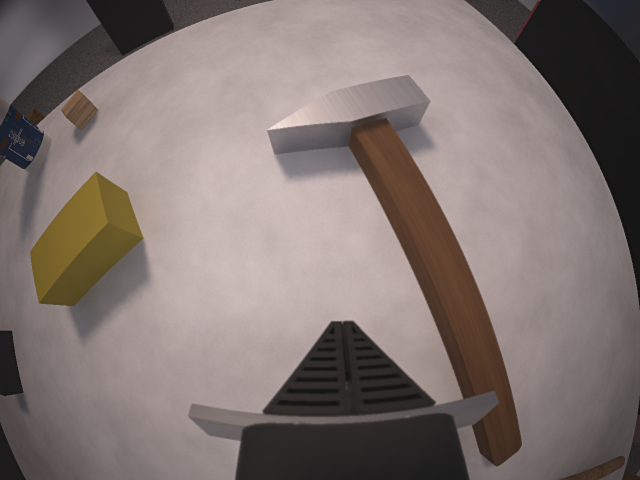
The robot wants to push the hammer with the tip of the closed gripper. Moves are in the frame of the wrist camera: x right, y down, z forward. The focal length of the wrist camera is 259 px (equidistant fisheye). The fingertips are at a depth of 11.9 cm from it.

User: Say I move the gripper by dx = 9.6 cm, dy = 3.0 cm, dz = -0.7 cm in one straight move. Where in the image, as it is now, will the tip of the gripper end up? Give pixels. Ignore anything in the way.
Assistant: (504, 363)

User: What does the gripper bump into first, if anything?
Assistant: The hammer

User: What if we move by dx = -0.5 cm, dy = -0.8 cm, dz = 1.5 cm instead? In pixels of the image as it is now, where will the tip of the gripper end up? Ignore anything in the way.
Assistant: (330, 302)

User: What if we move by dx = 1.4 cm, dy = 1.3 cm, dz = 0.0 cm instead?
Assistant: (369, 350)

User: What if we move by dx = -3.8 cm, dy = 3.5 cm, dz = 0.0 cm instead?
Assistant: (266, 387)

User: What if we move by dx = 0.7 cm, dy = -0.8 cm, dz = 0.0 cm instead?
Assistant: (356, 310)
